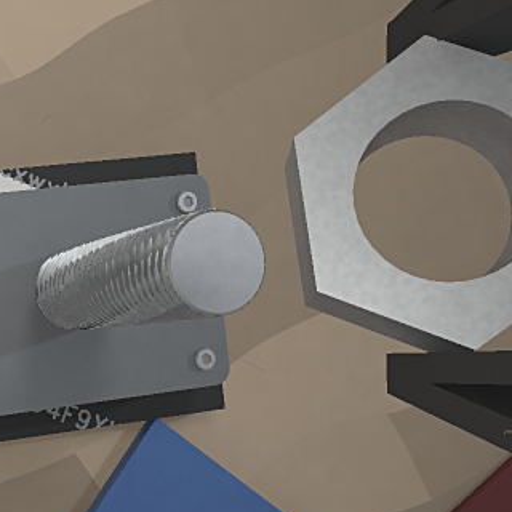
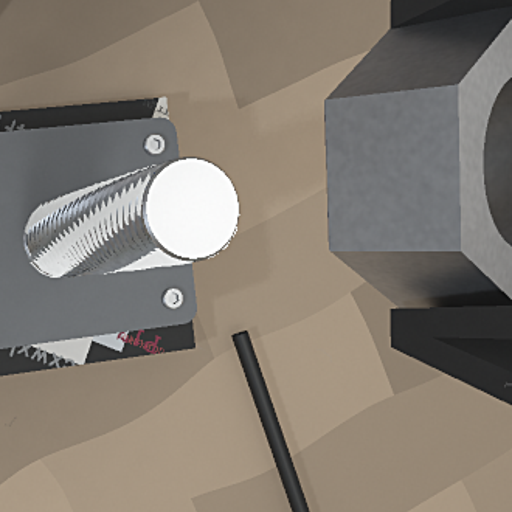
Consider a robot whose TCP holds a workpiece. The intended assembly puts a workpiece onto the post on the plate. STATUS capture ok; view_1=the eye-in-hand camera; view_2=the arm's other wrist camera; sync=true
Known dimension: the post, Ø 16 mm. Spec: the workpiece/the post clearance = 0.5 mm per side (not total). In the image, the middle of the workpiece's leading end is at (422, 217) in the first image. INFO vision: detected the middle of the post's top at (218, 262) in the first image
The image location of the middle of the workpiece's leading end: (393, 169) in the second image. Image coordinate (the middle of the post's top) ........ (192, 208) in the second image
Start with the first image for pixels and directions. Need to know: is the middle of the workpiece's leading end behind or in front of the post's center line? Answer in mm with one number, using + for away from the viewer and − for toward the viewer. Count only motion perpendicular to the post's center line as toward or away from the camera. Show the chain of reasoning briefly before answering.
The first image: leading end at (422, 217), post at (218, 262)
The second image: leading end at (393, 169), post at (192, 208)
Let g be the gap along the axis, d the offset away from the first image's camera, and s the offset downward in the first image
s ≈ -0.6 mm
In the first image it looks 20.9 mm out along the axis: 0.46 g + 0.89 d = 20.9
In the second image it looks 21.0 mm out along the axis: 0.43 g - 0.9 d + 0.03 s = 21.0
Solving: g = 47.1 mm, d = -0.9 mm
Answer: -0.9
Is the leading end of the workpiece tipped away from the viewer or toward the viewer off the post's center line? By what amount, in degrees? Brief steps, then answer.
Leading end at (422, 217)
10 mm back along its center line: (442, 198)
If it were straight, that would be at (489, 203)
The difference has a component of 38.5 px toward the viewer
At about 9.16 px/mm, that's 38.5 / 9.16 = 4.2 mm
Its tail end leans asin(4.2 / 10) = 25° that way, so its leading end points away from the viewer
Answer: away, 25°
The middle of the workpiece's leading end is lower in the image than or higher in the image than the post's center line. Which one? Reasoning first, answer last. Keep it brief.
Leading end at (422, 217), post at (218, 262)
Gap along the axis ≈ 47.1 mm
Pushed straight on, it lands at (213, 258)
Its miss has a component of 4.4 px toward the top of the picture
Scale that way ≈ 7.01 px/mm
Offset = 4.4 / 7.01 = 0.6 mm
Answer: higher
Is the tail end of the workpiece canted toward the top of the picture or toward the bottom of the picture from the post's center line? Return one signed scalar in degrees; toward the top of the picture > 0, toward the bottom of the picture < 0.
+8
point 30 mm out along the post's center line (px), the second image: (301, 183)
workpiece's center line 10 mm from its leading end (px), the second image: (488, 163)
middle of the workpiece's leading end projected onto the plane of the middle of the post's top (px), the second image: (198, 212)
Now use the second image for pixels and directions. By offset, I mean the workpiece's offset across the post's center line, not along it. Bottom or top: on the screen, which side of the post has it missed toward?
bottom
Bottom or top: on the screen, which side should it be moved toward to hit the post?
top
